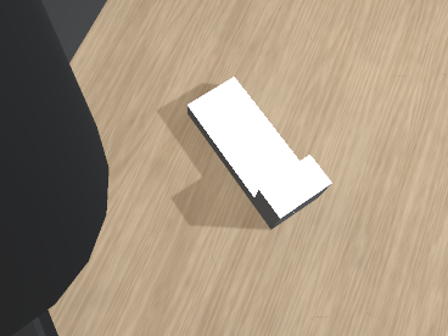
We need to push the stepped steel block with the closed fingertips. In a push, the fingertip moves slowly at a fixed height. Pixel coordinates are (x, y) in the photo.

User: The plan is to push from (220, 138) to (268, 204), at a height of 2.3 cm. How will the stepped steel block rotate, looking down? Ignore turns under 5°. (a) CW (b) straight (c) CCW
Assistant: c
